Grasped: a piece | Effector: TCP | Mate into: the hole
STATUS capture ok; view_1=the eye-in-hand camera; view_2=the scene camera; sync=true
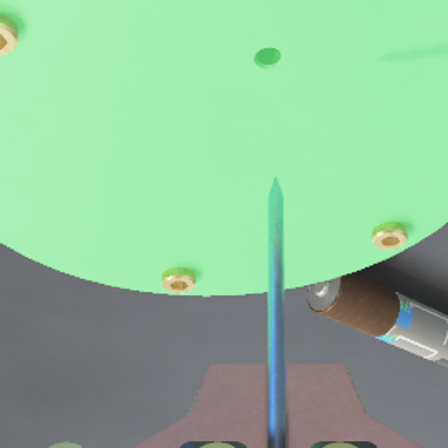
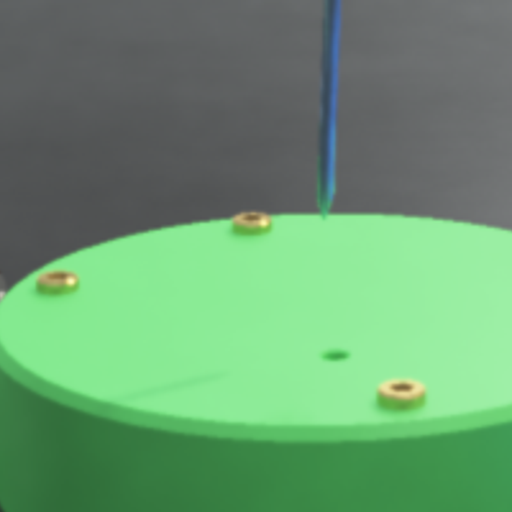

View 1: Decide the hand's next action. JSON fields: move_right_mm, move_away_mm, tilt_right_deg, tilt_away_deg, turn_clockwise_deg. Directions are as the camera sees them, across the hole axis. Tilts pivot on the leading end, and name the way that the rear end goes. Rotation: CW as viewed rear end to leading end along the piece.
{"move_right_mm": 0.1, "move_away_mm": -2.3, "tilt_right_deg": 3, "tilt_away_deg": 1, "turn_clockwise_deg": 0}
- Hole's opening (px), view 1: x=269, y=58
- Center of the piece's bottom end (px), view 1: x=275, y=177
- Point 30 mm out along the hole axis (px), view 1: x=281, y=255
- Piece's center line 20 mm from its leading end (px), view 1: x=276, y=314
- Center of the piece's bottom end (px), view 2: x=324, y=220
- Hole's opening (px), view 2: x=334, y=355
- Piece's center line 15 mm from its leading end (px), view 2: x=328, y=102
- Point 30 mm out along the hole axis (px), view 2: x=331, y=122
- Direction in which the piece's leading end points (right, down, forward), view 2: [-0.02, 0.96, 0.28]
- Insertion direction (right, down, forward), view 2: [0.03, 0.96, 0.29]
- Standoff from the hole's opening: 0.0170 m
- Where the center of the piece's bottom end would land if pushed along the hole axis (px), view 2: x=325, y=349
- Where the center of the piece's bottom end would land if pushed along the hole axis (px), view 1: x=269, y=70
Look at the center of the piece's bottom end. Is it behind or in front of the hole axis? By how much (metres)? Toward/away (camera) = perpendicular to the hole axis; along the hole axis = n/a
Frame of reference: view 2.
Behind, 0.0020 m
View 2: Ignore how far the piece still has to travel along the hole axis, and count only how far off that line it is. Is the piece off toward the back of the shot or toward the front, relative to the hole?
Toward the back
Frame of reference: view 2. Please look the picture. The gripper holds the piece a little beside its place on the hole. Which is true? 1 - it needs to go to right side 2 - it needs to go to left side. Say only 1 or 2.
1
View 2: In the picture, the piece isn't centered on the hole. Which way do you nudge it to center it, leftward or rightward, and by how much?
Rightward, 1.1 mm
